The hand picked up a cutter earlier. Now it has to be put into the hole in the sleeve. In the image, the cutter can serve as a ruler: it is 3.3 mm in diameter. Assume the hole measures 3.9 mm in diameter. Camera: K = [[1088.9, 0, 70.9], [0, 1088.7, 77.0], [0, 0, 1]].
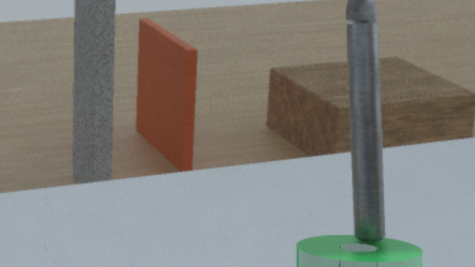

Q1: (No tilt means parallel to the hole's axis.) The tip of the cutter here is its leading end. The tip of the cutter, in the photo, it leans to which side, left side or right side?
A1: right
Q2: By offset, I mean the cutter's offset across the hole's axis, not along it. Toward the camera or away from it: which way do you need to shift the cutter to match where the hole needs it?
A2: Toward
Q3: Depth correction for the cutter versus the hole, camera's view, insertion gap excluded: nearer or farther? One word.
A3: nearer
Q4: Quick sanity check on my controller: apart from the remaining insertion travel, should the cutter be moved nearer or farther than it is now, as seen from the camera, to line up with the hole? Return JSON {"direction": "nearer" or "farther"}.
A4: {"direction": "nearer"}
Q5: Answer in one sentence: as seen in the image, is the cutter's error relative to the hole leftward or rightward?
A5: Its error is rightward.
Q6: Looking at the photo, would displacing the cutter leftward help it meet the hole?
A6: Yes
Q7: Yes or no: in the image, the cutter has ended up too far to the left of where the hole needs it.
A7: No
